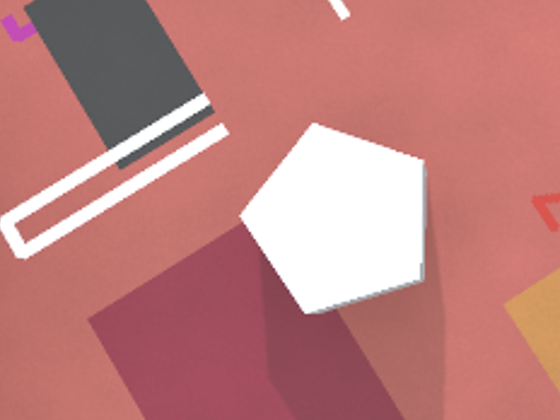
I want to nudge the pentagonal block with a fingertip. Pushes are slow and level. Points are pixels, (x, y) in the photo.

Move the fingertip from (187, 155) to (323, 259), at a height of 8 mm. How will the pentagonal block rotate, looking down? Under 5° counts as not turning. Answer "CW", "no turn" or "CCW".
CCW
